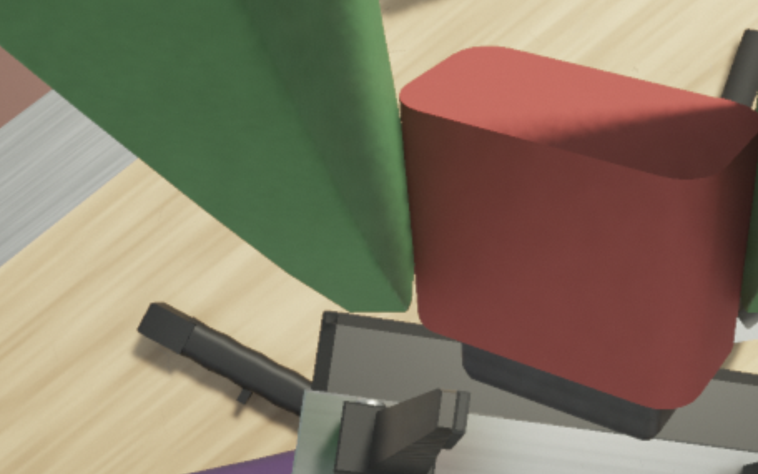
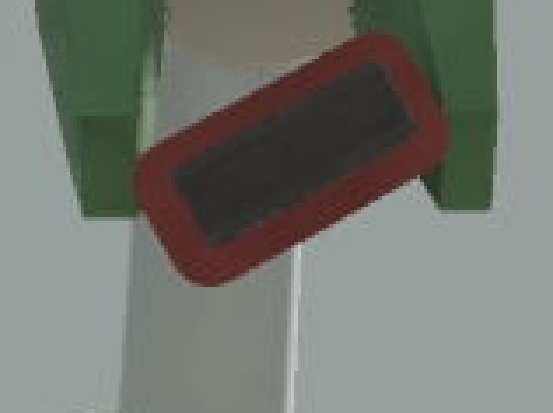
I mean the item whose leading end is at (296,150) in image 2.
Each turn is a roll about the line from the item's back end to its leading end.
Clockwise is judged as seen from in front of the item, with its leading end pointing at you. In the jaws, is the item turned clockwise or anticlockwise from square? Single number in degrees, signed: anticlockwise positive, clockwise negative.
28.2

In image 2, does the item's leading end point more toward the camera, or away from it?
Toward
